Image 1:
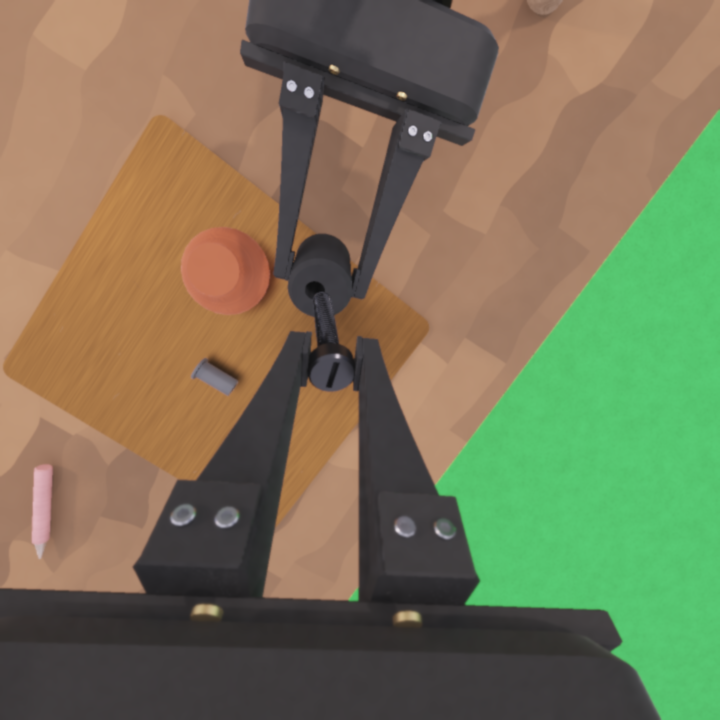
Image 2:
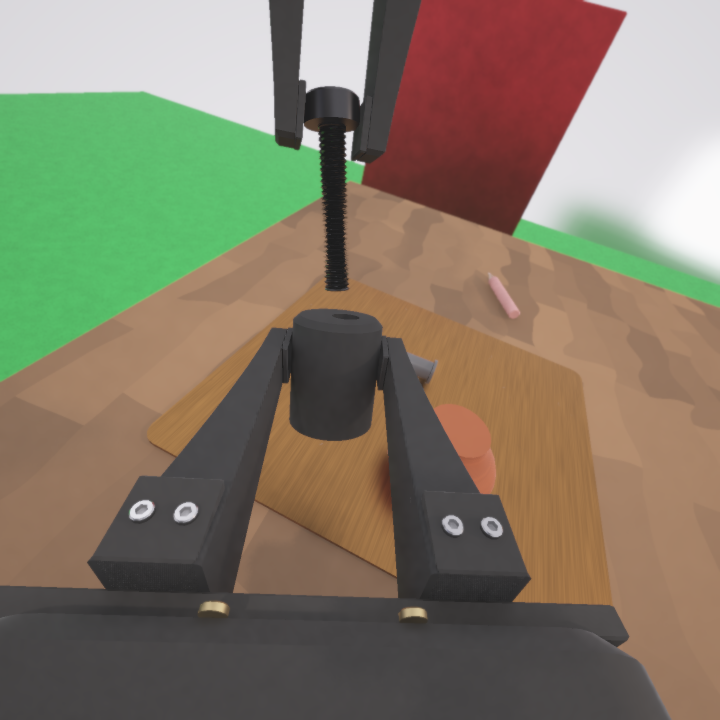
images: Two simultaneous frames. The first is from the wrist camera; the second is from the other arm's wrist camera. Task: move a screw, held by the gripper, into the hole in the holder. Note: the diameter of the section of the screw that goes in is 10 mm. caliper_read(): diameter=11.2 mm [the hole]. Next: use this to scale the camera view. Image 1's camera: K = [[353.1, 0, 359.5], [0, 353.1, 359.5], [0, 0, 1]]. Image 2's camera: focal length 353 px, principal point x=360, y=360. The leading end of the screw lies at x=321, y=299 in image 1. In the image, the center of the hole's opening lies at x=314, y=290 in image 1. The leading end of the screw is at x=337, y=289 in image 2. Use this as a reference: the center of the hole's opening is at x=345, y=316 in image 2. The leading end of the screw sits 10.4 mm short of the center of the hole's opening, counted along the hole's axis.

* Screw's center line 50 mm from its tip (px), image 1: x=329, y=354
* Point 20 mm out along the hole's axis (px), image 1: x=312, y=307
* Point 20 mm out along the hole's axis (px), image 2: x=350, y=265
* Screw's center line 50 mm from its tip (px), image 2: x=332, y=143
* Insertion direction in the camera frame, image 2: [-0.10, 0.95, 0.30]
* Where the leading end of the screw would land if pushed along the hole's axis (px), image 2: x=335, y=316
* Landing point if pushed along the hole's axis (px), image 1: x=322, y=291
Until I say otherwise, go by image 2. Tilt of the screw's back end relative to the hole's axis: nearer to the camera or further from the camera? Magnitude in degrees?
Nearer, 1°
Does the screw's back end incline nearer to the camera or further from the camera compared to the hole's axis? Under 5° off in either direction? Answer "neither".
neither
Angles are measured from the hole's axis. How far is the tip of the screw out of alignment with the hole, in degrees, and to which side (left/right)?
6 degrees, right
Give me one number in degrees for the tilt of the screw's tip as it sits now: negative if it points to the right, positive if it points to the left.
-6°
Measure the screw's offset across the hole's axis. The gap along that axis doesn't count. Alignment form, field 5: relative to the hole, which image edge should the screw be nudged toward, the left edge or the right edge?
Right edge
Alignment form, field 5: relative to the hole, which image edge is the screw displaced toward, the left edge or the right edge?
Left edge
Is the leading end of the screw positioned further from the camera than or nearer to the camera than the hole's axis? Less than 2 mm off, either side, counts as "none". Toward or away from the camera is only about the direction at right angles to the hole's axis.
none
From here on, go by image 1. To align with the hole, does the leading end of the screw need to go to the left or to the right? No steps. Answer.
Left
